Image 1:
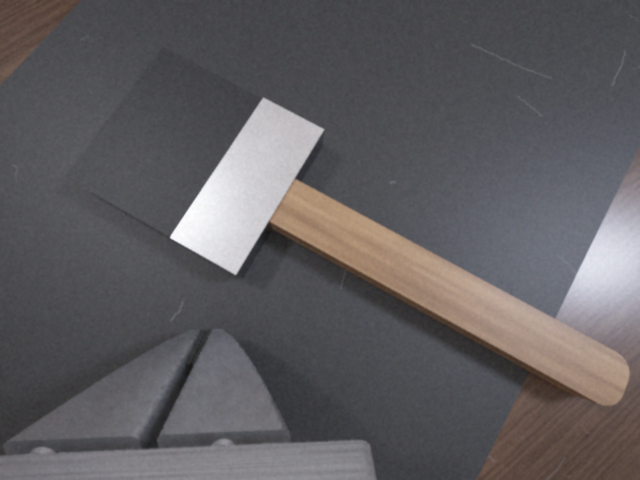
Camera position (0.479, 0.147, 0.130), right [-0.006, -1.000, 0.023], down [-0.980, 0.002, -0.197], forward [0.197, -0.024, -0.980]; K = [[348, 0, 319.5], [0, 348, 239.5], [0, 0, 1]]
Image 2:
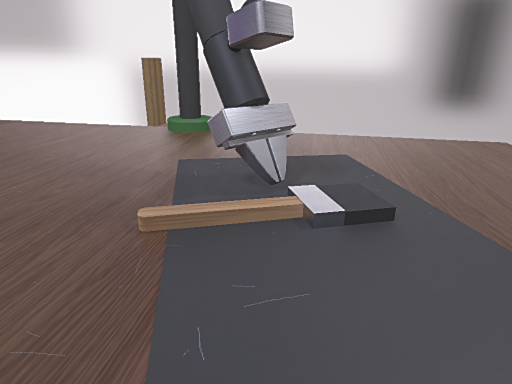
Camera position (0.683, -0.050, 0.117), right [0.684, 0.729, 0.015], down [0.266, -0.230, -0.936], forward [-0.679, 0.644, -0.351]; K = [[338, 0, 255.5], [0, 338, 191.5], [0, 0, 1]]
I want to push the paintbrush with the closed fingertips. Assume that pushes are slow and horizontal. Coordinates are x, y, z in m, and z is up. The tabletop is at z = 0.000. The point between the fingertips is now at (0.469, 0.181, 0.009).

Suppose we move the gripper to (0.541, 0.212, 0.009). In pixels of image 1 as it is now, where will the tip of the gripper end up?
(135, 141)

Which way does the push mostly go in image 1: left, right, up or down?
up

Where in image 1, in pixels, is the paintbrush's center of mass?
(287, 206)

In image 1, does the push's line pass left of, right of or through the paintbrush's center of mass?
Left of it

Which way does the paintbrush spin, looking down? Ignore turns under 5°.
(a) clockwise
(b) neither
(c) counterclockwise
a
